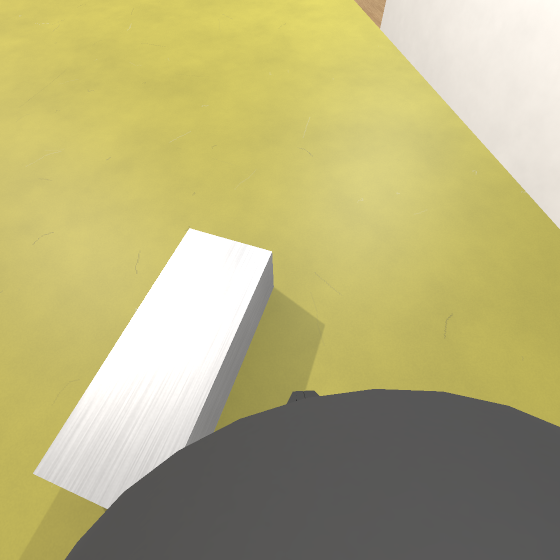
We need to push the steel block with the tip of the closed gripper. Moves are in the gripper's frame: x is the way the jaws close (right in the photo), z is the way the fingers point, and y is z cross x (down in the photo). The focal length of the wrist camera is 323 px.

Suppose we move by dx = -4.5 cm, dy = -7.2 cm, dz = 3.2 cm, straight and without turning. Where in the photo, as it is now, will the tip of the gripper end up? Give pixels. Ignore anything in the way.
(202, 234)

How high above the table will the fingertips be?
3.0 cm

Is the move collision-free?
No
